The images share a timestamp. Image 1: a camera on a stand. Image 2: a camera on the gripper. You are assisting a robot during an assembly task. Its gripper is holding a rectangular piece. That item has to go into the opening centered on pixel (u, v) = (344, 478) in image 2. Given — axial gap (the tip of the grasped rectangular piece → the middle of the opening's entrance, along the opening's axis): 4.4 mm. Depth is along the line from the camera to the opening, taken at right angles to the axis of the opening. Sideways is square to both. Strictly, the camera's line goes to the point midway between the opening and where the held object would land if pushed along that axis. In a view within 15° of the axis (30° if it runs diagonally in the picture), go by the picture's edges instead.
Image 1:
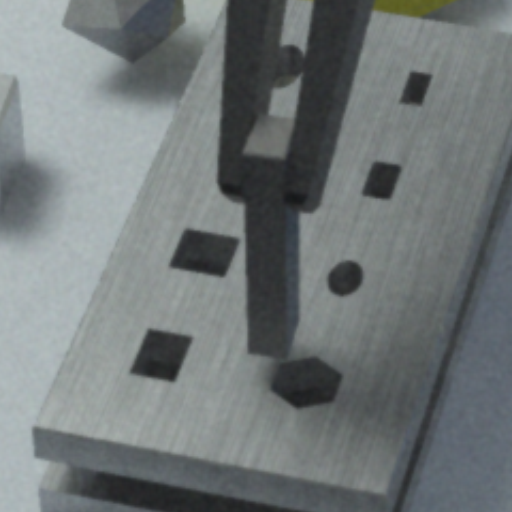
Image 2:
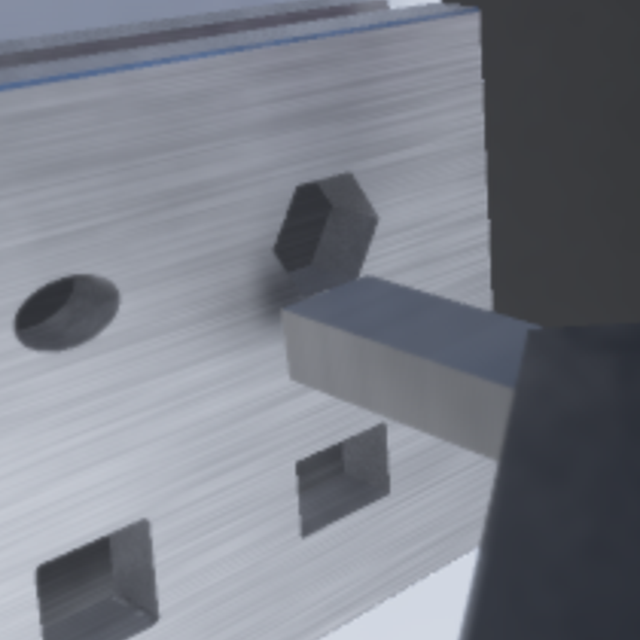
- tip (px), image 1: [274, 337]
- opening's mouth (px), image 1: [161, 355]
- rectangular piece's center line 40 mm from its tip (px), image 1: [271, 144]
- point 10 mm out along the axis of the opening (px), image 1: [159, 309]
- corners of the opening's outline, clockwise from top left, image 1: [148, 328], [194, 336], [175, 382], [128, 373]
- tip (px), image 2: [327, 325]
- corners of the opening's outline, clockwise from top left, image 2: [295, 461], [386, 420], [390, 494], [301, 539]
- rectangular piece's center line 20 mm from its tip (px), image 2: [491, 381]
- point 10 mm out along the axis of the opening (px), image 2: [417, 511]
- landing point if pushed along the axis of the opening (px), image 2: [295, 314]
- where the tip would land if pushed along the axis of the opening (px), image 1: [274, 357]

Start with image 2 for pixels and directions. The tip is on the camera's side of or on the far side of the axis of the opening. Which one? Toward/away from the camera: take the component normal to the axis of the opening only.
camera's side

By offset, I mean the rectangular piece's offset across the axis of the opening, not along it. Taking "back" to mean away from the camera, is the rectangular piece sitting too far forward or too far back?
too far forward

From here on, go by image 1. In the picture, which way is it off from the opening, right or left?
right

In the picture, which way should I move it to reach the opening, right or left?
left
